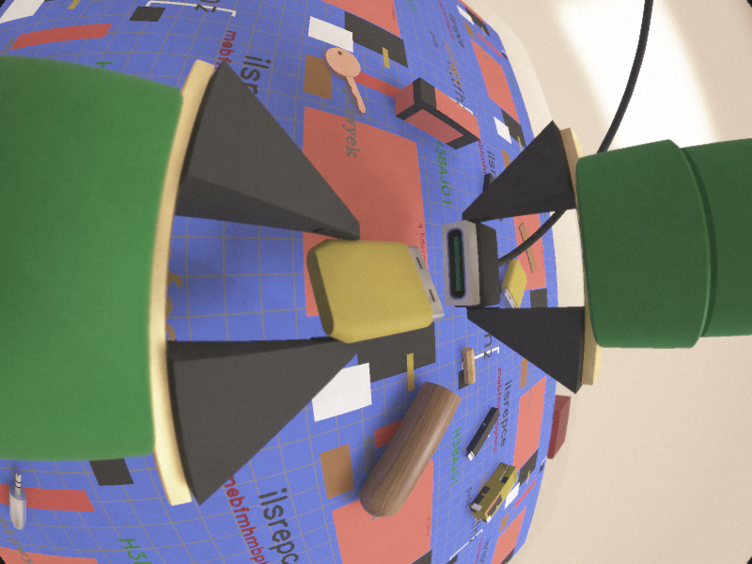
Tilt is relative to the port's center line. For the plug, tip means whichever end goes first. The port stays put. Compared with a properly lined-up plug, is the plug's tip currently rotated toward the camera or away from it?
The tip is rotated 6.2° toward the camera.
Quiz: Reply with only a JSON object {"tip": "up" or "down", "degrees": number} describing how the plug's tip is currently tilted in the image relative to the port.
{"tip": "up", "degrees": 3.9}
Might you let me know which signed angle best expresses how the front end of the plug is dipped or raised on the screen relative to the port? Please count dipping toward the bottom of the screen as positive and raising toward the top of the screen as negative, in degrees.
-3.9°
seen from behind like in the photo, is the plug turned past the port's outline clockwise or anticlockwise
anticlockwise
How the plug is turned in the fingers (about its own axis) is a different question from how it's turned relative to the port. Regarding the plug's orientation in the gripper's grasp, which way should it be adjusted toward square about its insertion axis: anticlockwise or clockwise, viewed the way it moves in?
Clockwise
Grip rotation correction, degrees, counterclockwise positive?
-22.8°
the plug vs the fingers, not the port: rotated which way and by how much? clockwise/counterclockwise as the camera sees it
counterclockwise, 22.8°
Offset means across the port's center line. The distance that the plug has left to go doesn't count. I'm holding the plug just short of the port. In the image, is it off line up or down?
down
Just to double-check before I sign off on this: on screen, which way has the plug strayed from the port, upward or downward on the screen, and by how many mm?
Downward, 9.5 mm
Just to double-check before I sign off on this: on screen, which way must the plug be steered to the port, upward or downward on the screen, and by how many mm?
Upward, 9.5 mm
